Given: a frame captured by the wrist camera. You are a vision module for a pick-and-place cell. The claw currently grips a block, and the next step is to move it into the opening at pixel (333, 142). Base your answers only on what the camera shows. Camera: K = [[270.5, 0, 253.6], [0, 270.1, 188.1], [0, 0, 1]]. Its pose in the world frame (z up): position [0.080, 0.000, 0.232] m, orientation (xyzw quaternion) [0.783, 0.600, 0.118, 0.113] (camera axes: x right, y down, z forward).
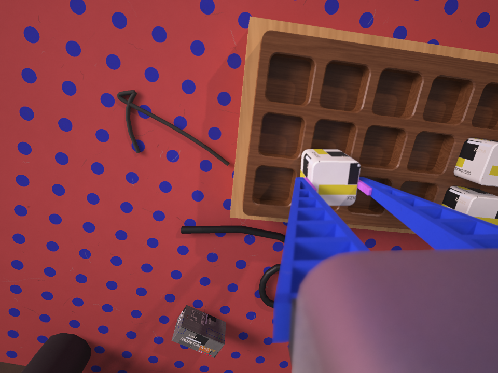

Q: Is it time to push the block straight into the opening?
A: Not yet. Roll the block 6 deg clockwise, as seen from its back end. Move the block 8.6 mm right and 17.9 mm up in the image. Then push it straight in.
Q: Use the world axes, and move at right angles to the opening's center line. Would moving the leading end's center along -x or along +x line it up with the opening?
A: -x
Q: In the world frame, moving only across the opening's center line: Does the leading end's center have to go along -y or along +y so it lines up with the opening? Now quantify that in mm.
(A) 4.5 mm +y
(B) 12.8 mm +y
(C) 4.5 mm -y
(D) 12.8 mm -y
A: B
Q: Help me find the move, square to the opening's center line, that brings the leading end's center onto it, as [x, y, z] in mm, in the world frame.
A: [-15.2, 12.8, 0.0]
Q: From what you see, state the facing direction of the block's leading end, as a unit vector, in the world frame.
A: [-0.02, 0.03, -1.00]
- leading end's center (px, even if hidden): (320, 168)
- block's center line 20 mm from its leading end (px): (328, 177)
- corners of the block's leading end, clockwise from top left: (302, 150), (341, 150), (337, 186), (300, 186)
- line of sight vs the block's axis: 22 deg
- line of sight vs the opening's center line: 21 deg
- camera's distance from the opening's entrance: 20.0 cm
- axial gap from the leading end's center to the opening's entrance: 3.3 mm
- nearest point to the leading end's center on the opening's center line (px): (334, 143)
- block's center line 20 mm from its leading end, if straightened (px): (329, 176)
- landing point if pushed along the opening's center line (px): (319, 167)
